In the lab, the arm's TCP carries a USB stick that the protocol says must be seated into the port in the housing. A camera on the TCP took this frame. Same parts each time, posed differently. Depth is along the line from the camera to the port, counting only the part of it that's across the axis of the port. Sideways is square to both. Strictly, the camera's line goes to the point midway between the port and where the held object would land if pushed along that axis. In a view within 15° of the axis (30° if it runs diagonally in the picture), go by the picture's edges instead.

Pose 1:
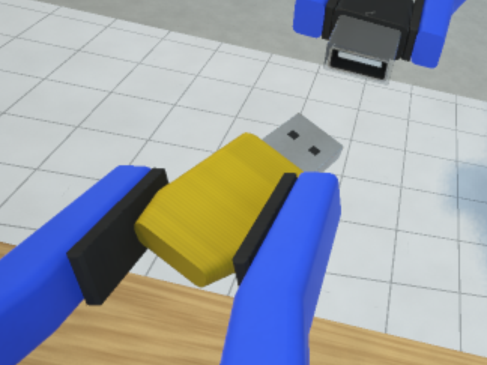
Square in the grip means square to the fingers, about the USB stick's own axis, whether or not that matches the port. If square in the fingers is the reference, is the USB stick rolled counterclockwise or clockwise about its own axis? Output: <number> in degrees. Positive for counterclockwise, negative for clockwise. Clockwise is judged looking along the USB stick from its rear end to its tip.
-26

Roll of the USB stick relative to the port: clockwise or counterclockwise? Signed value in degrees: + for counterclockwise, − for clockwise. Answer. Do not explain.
-10

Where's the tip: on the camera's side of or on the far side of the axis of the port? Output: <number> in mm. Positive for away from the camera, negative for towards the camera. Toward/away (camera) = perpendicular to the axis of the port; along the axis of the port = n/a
9.6

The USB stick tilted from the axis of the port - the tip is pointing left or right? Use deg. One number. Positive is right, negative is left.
24

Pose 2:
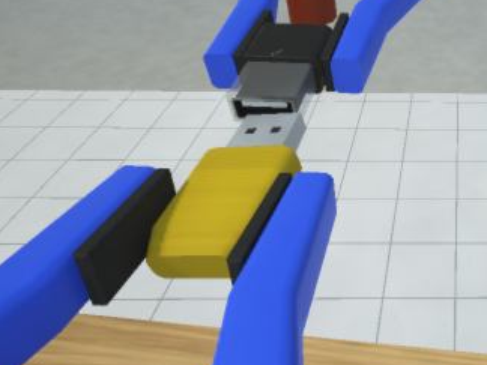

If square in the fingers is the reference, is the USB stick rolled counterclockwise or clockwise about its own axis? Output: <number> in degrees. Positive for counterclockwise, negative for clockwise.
8

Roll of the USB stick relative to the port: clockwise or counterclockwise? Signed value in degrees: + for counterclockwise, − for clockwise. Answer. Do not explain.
8

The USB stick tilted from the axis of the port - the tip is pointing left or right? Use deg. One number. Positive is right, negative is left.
3

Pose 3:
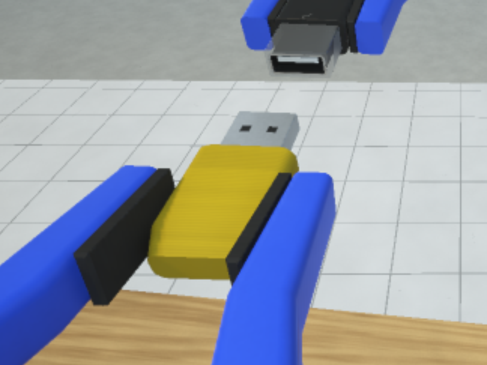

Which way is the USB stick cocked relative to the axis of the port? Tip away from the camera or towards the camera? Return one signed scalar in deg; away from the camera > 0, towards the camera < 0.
0

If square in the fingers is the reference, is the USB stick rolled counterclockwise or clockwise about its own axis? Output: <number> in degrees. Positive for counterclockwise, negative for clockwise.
0

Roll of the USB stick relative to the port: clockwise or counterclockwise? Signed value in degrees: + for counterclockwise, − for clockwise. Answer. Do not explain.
0

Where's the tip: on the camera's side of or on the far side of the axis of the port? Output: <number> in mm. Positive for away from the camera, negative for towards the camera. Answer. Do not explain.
0.0

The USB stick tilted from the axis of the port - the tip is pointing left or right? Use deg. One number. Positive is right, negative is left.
0
